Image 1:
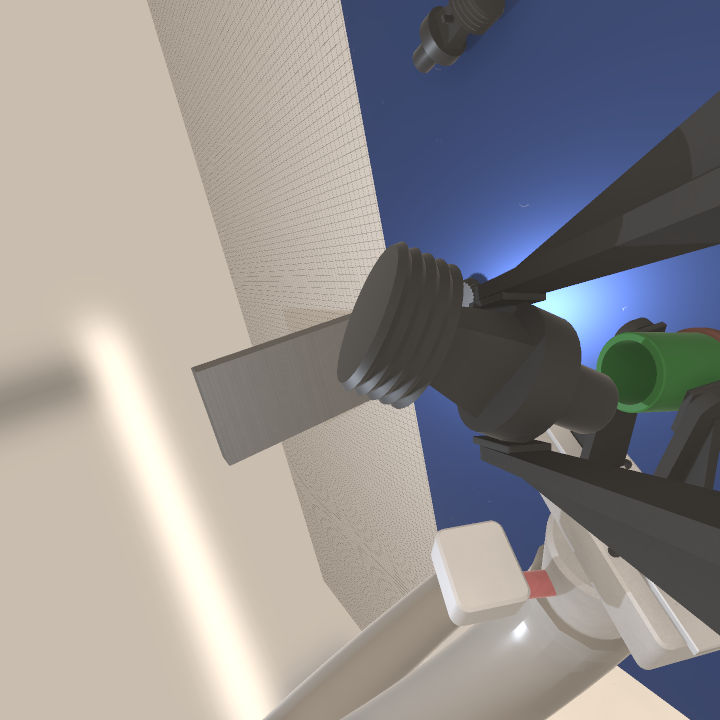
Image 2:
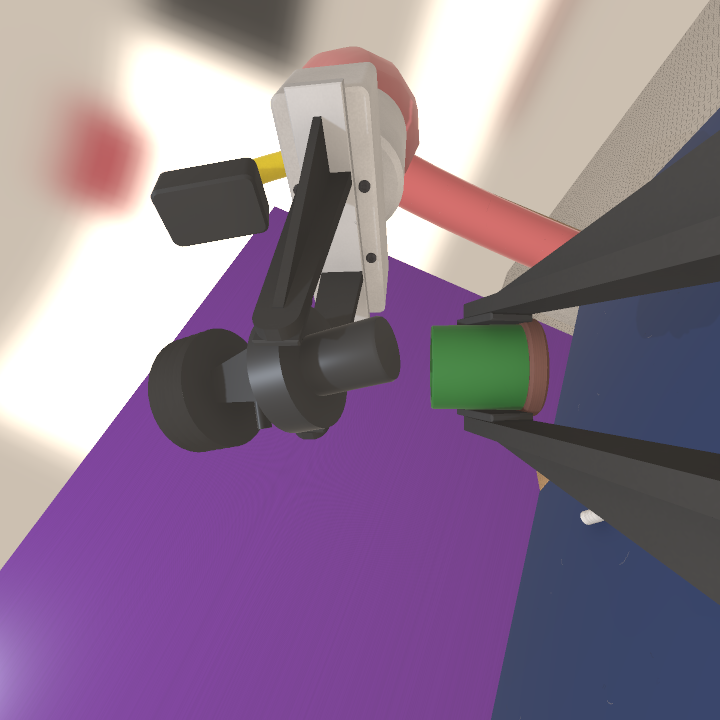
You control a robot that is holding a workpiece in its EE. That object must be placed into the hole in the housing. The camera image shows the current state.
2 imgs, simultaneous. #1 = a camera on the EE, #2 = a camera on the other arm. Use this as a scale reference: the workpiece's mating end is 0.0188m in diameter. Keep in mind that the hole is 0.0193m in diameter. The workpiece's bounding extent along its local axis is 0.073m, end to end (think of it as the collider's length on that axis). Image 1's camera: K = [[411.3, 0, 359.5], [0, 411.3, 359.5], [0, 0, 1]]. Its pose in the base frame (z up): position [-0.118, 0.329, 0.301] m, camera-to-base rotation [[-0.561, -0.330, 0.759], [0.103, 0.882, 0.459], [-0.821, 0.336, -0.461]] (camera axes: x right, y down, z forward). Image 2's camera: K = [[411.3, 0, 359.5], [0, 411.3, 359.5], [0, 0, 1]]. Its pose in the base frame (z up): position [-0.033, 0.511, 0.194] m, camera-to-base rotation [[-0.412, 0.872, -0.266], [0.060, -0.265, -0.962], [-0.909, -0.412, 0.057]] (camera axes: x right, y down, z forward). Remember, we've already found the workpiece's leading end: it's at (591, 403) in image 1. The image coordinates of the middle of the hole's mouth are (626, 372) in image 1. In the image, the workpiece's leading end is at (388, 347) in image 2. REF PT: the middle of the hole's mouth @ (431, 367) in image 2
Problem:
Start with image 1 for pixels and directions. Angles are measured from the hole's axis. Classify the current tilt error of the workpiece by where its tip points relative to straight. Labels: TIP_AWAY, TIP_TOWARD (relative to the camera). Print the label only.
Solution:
TIP_AWAY
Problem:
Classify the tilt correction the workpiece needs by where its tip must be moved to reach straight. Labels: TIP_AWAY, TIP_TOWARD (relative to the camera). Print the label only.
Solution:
TIP_TOWARD
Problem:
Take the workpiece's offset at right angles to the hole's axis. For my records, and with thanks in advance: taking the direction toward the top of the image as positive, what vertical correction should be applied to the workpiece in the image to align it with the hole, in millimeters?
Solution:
+8.9 mm
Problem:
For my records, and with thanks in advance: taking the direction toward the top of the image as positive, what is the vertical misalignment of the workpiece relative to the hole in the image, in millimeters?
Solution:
-8.9 mm
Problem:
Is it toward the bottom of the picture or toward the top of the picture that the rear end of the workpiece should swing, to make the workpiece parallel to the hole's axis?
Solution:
Down
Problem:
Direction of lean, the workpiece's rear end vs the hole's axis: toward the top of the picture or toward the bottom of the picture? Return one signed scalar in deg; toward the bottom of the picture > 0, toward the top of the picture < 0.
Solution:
-19.9
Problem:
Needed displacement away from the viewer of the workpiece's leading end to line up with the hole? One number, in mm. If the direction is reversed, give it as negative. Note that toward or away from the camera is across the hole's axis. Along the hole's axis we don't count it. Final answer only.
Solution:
-1.6
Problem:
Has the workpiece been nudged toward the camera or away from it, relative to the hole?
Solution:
Away from it
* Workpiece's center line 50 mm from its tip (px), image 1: (443, 345)
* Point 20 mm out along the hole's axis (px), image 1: (569, 373)
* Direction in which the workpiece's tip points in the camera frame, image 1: [0.91, 0.33, 0.23]
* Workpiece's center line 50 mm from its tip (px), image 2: (246, 382)
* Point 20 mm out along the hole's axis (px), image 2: (362, 366)
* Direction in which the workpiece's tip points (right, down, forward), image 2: [0.89, -0.21, -0.40]
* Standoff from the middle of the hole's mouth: 11.9 mm
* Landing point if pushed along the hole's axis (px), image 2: (431, 347)
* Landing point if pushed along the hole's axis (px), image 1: (624, 402)
